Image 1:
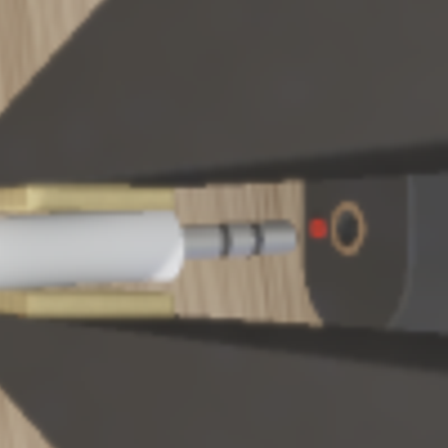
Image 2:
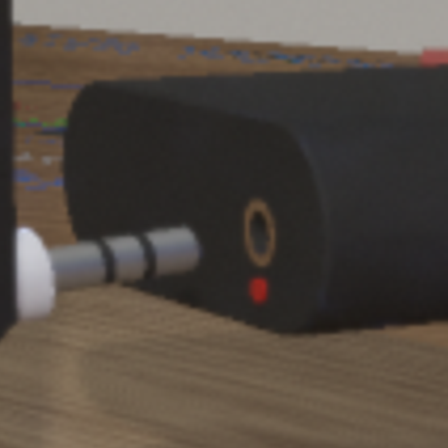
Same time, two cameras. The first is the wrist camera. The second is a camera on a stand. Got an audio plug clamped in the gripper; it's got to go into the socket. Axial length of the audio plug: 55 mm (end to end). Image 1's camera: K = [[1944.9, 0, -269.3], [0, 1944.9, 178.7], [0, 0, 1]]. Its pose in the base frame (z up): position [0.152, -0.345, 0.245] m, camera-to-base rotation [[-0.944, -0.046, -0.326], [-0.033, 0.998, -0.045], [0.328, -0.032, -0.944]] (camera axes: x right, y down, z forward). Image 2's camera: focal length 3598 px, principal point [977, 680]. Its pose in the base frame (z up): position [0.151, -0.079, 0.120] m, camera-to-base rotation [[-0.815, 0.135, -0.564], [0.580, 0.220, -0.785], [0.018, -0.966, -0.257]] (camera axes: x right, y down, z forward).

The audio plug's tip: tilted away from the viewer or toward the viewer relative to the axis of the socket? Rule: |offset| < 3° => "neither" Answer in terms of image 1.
toward

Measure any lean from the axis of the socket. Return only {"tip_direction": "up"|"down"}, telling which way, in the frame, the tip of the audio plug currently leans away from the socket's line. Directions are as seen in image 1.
{"tip_direction": "up"}

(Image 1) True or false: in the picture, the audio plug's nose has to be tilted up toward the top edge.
False

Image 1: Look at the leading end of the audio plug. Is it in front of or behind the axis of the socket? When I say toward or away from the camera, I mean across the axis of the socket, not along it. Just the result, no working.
behind

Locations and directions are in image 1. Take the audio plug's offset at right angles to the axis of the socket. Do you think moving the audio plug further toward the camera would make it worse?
No
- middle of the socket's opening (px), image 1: [347, 228]
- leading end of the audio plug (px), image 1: [291, 236]
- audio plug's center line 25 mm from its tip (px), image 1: [63, 249]
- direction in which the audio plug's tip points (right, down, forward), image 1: [0.96, -0.04, 0.26]
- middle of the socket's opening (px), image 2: [259, 233]
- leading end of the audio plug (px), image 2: [192, 247]
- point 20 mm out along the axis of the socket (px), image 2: [25, 250]
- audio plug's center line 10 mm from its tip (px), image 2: [79, 266]
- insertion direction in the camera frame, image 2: [0.80, -0.14, 0.59]
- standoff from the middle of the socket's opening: 6.3 mm
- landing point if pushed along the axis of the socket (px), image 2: [264, 242]
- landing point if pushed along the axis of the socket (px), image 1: [344, 236]
